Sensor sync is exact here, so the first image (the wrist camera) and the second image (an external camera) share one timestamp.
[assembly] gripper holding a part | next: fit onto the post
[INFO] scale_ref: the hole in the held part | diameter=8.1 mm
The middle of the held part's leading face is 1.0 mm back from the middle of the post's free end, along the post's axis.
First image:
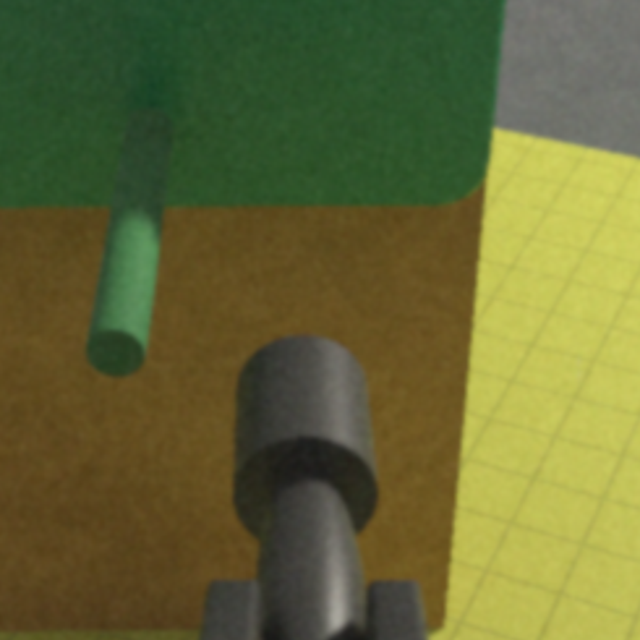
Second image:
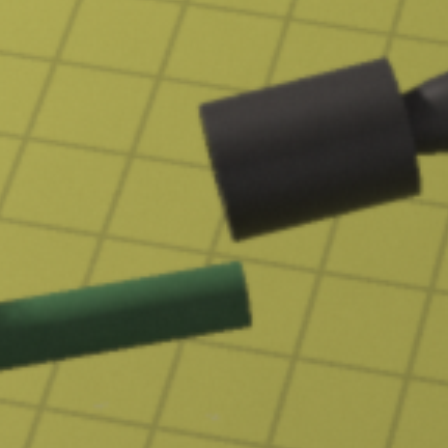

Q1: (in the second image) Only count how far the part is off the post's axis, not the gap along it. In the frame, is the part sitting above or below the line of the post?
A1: Above

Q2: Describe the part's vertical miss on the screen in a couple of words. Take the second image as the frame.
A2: Too far up

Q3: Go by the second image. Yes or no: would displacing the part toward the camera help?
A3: Yes

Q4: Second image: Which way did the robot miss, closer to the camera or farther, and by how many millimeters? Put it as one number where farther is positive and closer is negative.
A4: +19.0 mm

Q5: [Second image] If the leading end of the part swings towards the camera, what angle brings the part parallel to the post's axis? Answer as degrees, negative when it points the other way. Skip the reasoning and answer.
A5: 4

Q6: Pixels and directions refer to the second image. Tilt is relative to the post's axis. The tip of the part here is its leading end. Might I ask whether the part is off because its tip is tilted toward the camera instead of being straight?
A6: No

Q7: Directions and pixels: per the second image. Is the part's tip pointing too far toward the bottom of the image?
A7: Yes

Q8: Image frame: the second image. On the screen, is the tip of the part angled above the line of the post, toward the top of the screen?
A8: No
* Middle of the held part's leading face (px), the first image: [301, 391]
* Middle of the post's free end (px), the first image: [115, 353]
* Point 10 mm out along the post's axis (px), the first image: [107, 404]
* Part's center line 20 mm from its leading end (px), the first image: [305, 484]
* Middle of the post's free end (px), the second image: [245, 293]
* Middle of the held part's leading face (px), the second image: [215, 173]
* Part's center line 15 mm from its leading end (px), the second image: [341, 141]
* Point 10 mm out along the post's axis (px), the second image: [333, 278]
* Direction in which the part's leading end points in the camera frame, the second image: [-0.97, 0.25, -0.08]
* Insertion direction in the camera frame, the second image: [-0.98, 0.17, -0.14]
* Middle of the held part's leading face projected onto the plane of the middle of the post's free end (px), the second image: [207, 175]
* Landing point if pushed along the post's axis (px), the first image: [301, 386]
